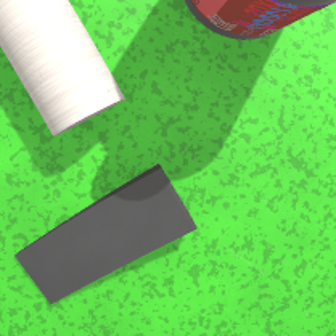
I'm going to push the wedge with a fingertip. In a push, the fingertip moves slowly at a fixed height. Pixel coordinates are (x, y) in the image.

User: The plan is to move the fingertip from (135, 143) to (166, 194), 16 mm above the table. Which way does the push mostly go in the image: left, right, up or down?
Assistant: down

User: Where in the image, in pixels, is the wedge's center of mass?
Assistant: (120, 227)

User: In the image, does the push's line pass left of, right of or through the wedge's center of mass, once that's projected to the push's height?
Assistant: Right of it

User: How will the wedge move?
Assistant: It slides, and turns clockwise by about 15° (seen from above).
